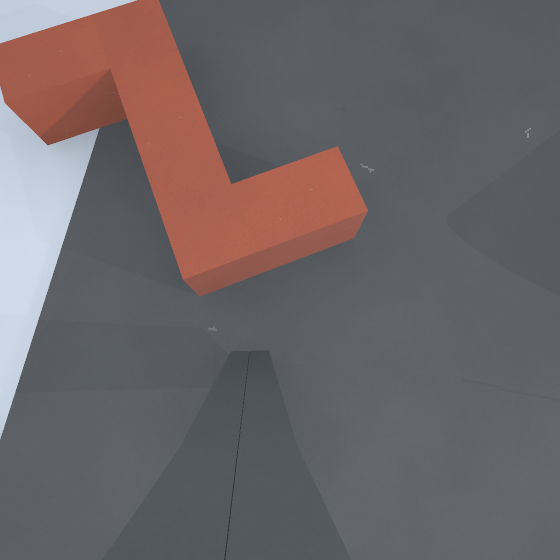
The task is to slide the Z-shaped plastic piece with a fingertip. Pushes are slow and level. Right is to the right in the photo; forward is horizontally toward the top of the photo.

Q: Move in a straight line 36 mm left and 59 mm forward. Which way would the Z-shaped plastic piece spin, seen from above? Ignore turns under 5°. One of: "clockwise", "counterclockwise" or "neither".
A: clockwise

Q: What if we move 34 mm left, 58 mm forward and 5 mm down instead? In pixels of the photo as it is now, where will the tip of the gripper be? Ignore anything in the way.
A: (163, 208)
